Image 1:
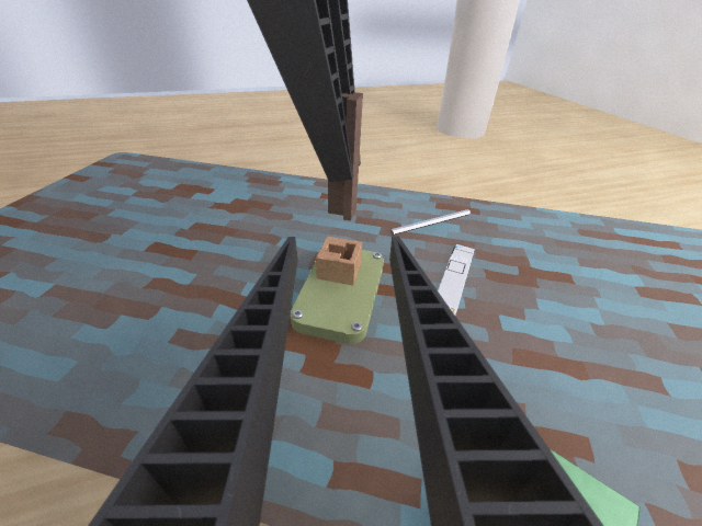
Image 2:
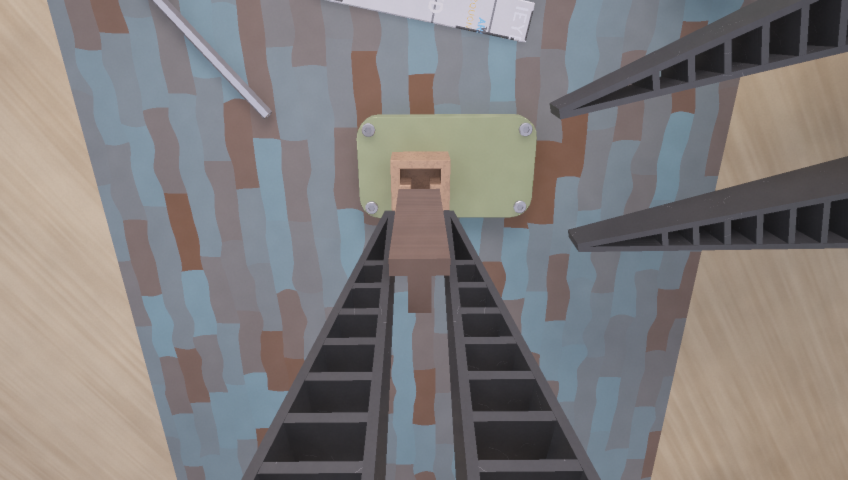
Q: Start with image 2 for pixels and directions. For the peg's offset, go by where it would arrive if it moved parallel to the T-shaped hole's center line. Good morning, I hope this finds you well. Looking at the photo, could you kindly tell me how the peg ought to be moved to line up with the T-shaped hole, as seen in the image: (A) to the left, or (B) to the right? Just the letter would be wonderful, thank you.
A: B
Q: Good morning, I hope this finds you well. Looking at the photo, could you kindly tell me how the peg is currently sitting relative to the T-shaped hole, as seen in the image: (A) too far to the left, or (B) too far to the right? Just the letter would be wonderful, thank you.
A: A
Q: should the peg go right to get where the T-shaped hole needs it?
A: yes
